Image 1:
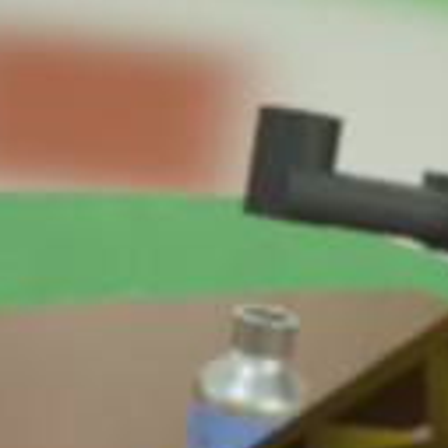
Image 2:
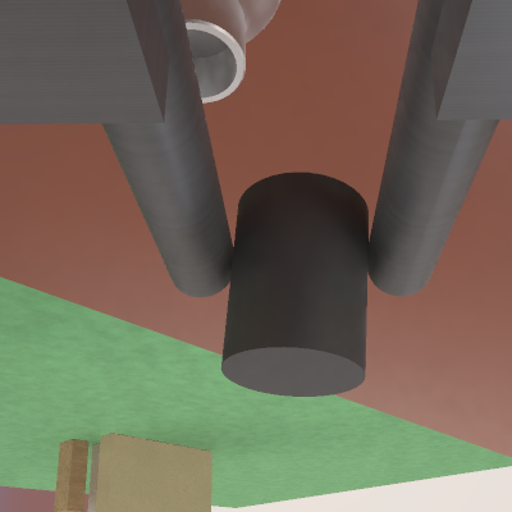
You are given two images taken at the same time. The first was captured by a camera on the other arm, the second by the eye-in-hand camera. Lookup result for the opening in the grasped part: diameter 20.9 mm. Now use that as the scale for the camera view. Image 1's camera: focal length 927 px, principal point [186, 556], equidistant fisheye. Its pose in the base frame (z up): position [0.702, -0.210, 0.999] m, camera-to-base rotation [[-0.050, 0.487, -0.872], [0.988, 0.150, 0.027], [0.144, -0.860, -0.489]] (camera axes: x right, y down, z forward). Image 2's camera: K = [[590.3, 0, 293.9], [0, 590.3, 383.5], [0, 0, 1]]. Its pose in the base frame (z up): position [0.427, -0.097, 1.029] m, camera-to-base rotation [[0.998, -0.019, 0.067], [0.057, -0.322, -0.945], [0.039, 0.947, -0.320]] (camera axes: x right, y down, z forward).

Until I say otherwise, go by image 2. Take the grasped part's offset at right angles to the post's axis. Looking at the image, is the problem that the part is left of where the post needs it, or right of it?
It's right of it.
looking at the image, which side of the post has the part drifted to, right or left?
right
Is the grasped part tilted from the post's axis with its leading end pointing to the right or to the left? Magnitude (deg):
6° right
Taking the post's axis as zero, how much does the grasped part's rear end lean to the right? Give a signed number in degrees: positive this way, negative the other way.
-6
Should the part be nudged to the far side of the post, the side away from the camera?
No
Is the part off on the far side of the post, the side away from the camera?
Yes
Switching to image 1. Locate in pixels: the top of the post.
[267, 314]
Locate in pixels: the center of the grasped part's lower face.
[283, 220]
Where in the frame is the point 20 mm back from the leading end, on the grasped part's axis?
[295, 152]
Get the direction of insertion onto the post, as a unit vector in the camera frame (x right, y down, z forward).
[-0.14, 0.86, 0.49]
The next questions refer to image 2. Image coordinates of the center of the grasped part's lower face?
[303, 214]
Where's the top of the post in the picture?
[195, 65]
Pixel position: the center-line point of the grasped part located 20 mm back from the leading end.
[297, 311]
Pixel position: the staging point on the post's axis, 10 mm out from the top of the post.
[194, 105]
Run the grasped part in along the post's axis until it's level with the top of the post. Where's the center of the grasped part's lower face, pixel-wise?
[295, 74]
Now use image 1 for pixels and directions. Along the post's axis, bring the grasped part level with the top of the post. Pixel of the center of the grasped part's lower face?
[263, 330]
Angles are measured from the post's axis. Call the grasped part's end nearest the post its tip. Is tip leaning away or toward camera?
toward
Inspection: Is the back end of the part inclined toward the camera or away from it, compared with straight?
The back end is inclined 6° away from the camera.
